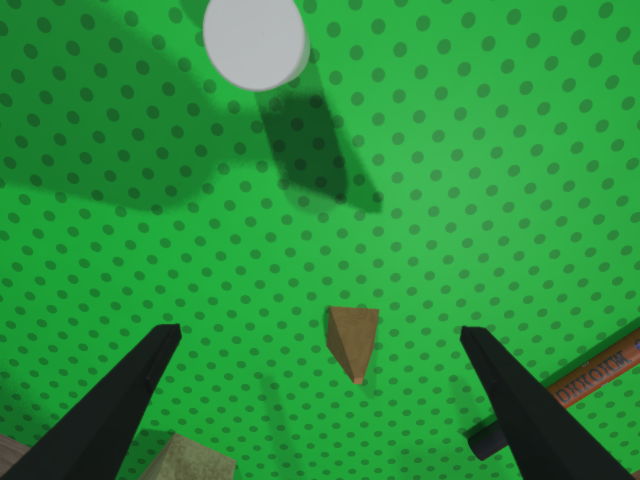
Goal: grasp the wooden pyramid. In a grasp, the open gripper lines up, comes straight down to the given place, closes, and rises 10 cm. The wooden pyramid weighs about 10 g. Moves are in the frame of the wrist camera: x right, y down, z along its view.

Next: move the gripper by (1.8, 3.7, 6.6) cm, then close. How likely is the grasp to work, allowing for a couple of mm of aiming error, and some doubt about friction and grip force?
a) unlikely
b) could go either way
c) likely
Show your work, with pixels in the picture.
Open fingertips: (256, 368) and (448, 370)
Their height above the table: 3.7 cm
Way in: clear.
The fingers overlap it by 0.9 cm from their tips.
Width at the pads: 0.9 cm
Once gripped, the pads press on it about 15° from head-on.
Weight: about 10 g
Center of mass: (353, 341), 0.0 cm horizontally from the middle of where it's gripped
The pads can hold that.
Answer: c

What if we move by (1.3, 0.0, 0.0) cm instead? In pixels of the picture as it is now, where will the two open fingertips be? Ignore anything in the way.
(216, 329) and (494, 332)

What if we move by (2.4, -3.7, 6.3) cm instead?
(267, 235) and (462, 236)

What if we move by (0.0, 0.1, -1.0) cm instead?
(171, 339) and (470, 342)

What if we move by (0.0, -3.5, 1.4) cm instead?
(193, 239) and (448, 240)
